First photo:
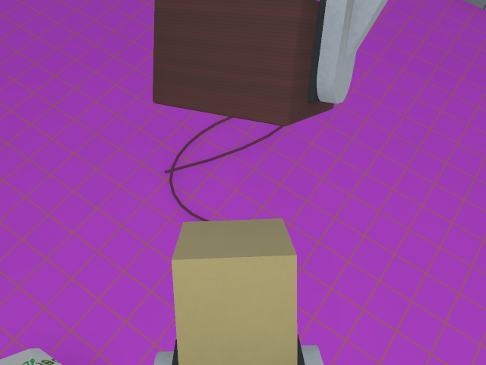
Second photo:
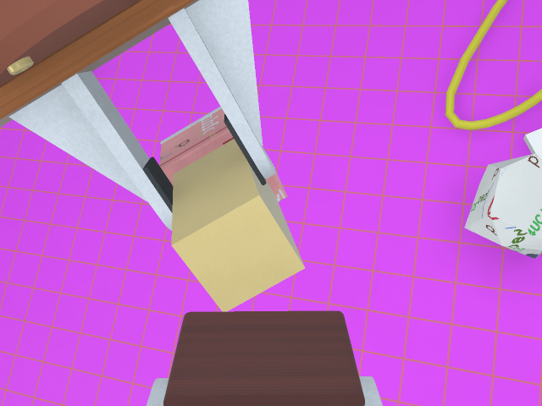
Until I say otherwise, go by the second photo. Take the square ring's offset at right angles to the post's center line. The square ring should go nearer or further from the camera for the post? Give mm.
Nearer, 11.3 mm.
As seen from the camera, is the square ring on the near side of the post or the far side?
far
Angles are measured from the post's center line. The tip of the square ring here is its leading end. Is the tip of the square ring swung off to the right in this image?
Yes.
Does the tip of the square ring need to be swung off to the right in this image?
No.
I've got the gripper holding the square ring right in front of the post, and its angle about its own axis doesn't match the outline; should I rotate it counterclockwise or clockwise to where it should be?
Rotate it 29° counterclockwise.
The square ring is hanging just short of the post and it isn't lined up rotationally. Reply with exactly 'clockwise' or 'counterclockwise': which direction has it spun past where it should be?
clockwise
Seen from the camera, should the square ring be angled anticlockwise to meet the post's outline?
Yes
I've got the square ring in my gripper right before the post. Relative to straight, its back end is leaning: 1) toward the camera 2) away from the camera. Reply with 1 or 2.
1
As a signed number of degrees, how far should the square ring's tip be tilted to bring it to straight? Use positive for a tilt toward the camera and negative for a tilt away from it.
+3°
